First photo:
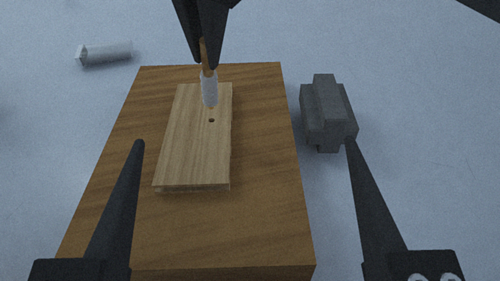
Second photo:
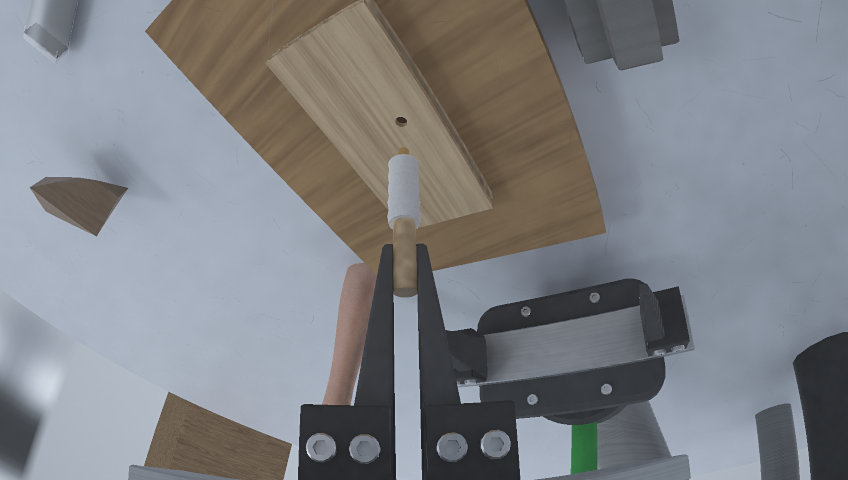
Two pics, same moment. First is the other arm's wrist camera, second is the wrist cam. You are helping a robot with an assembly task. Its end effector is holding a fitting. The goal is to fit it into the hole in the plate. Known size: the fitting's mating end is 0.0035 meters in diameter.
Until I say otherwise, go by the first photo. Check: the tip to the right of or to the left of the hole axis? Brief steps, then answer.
Tip at (211, 107), hole at (211, 120)
Gap along the axis ≈ 12.3 mm
Pushed straight in, it lands at (213, 123)
Its miss has a component of 1.5 px to the right
Scale that way ≈ 1.68 px/mm
Offset = 1.5 / 1.68 = 0.9 mm
Final answer: right
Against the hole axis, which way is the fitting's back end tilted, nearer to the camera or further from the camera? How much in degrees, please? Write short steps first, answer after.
Tip at (211, 107)
30 mm back along its center line: (208, 66)
If it were straight, that would be at (203, 59)
The difference has a component of 6.6 px nearer to the camera
At about 1.09 px/mm, that's 6.6 / 1.09 = 6.1 mm
Its back end leans asin(6.1 / 30) = 12° that way, so its tip points further from the camera
Final answer: 12 degrees nearer
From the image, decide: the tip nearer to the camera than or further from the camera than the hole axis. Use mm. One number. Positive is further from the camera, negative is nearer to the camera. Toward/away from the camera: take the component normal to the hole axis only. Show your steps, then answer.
The first photo: tip at (211, 107), hole at (211, 120)
The second photo: tip at (403, 151), hole at (401, 122)
Let g be the gap along the axis, d the offset away from the first photo's camera, and s the offset to the right in the first photo
s ≈ 0.9 mm
In the first photo it looks 7.2 mm out along the axis: 0.75 g + 0.66 d = 7.2
In the second photo it looks 8.1 mm out along the axis: 0.59 g - 0.47 d - 0.65 s = 8.1
Solving: g = 12.3 mm, d = -3.1 mm
Final answer: -3.1
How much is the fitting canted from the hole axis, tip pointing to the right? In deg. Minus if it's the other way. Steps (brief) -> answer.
Tip at (211, 107)
30 mm back along its center line: (208, 66)
If it were straight, that would be at (203, 59)
The difference has a component of 3.0 px to the right
At about 2.09 px/mm, that's 3.0 / 2.09 = 1.4 mm
Its back end leans asin(1.4 / 30) = 3° that way, so its tip points to the left
Final answer: -3
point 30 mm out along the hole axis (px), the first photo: (204, 77)
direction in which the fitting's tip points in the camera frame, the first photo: [-0.06, 0.54, 0.84]
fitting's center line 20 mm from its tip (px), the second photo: (404, 205)
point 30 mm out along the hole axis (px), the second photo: (382, 186)
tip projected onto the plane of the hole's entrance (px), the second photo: (409, 127)
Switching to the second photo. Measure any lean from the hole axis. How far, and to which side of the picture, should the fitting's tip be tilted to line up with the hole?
11° to the right
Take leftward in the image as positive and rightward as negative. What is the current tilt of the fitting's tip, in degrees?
11°
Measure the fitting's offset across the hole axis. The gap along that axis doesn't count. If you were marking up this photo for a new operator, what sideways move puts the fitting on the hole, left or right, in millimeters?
Left, 3.0 mm
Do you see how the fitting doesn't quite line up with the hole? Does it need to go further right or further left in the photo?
It needs to go further left.
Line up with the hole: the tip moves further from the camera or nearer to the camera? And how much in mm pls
1.1 mm nearer
